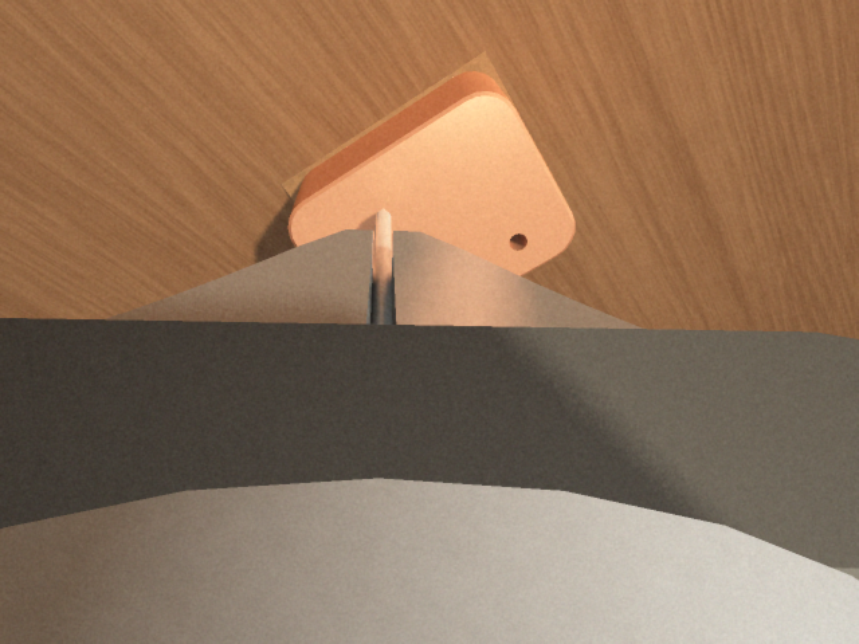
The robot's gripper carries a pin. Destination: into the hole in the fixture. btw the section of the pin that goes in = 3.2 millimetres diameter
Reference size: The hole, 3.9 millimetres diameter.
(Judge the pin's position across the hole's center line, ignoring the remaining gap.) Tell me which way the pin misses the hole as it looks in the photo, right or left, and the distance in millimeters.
Left, 26.2 millimeters
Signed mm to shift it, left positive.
-26.2 mm
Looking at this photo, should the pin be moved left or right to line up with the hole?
It should be moved right.
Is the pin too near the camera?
Yes
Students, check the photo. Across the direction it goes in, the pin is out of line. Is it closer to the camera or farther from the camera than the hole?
Closer
